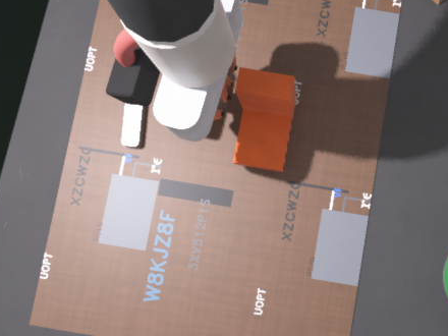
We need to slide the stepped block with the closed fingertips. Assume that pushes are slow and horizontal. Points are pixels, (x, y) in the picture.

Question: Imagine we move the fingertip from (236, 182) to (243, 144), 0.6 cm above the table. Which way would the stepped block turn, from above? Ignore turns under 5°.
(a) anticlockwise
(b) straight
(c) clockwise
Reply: c
